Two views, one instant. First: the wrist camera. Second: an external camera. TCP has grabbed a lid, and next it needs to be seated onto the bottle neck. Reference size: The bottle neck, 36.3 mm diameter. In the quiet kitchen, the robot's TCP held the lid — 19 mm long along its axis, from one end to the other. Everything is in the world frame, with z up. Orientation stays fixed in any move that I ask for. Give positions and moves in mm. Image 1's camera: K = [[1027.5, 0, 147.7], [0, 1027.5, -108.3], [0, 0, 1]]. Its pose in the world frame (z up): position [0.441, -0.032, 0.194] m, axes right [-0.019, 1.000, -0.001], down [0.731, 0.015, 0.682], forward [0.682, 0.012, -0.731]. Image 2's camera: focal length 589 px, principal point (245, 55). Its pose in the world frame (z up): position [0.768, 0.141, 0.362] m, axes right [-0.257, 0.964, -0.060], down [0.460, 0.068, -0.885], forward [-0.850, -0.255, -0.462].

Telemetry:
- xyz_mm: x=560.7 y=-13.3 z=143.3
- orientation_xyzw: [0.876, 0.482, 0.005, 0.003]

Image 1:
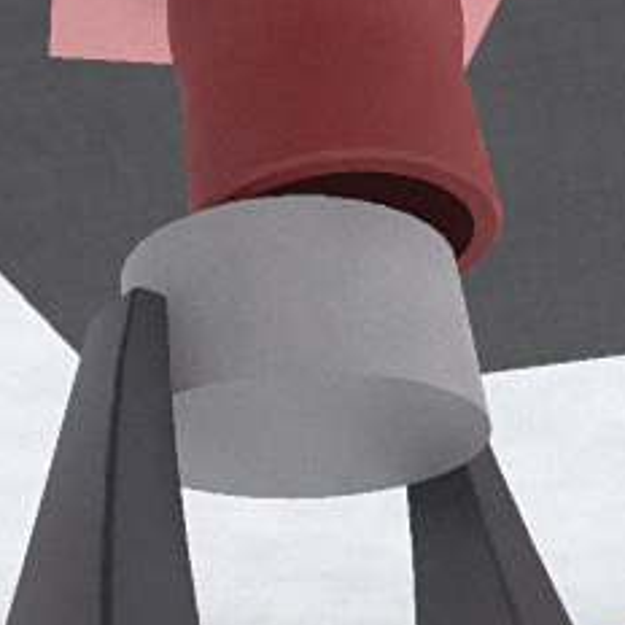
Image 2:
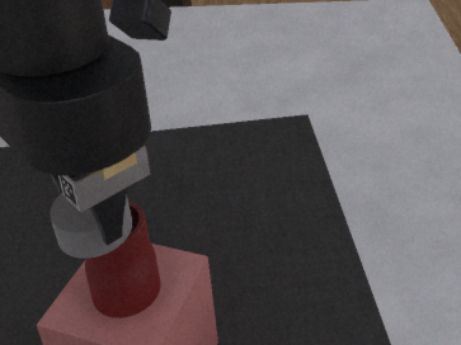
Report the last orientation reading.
[0.876, 0.482, 0.005, 0.003]
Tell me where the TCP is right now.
x=560.7 y=-13.3 z=143.3
